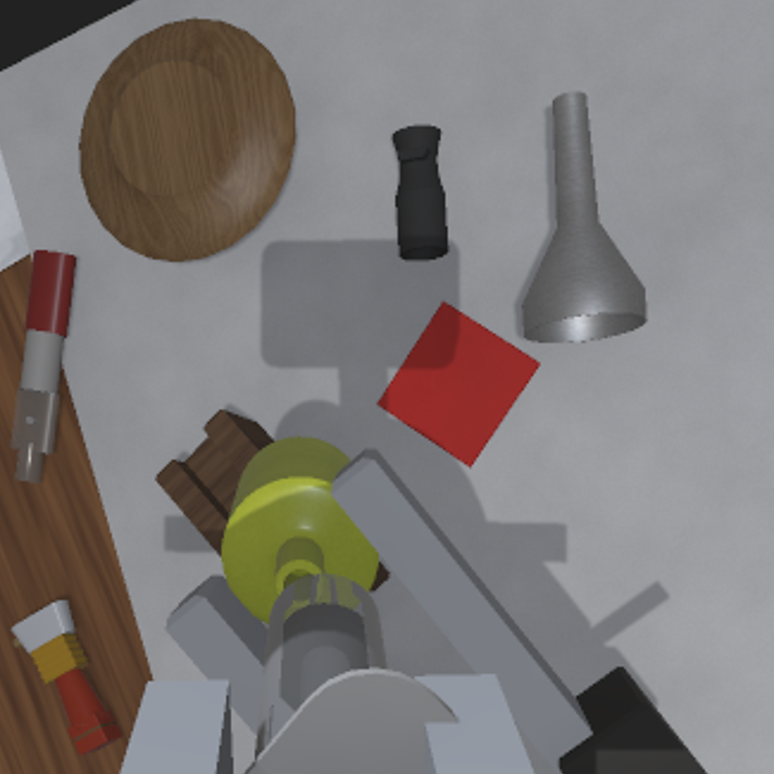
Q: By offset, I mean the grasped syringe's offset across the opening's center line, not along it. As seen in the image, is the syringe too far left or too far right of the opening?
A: Too far right
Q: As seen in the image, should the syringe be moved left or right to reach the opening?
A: Left
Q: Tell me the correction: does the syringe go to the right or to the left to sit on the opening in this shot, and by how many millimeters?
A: To the left, 4 millimeters
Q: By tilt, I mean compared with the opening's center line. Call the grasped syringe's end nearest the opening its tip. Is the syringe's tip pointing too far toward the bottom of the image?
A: No
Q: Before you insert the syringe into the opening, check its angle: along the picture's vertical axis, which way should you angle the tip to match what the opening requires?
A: Down
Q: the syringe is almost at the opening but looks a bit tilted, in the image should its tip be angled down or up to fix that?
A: its tip should be angled down.
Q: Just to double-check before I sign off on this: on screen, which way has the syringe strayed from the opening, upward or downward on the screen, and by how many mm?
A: Upward, 1 mm
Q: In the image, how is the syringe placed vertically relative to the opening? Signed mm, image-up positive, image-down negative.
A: +1 mm
